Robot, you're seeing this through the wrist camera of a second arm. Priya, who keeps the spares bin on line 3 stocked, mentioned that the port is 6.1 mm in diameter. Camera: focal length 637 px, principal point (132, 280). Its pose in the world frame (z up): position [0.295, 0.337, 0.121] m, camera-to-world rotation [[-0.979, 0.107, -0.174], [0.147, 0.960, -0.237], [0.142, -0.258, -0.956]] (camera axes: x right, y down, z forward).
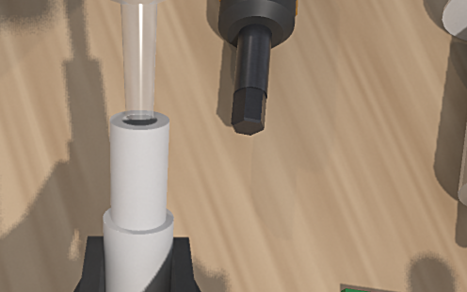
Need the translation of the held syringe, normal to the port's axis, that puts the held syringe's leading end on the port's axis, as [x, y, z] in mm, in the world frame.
[0.0, 0.0, 0.0]
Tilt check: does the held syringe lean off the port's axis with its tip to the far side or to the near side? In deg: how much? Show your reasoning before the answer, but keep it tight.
Tip at (139, 117)
10 mm back along its center line: (139, 54)
If it were straight, that would be at (140, 56)
The difference has a component of 2.1 px to the far side
At about 1.54 px/mm, that's 2.1 / 1.54 = 1.4 mm
Its back end leans asin(1.4 / 10) = 8° that way, so its tip points to the near side
Final answer: Near side, 8°
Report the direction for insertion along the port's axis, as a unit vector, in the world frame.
[0.00, 0.67, -0.74]
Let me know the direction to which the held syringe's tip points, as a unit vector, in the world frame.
[0.01, 0.77, -0.64]
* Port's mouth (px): (139, 119)
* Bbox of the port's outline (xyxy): [121, 113, 157, 125]
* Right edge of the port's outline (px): (157, 119)
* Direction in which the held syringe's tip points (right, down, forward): [0.01, 0.90, 0.43]
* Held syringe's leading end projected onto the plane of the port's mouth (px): (139, 119)
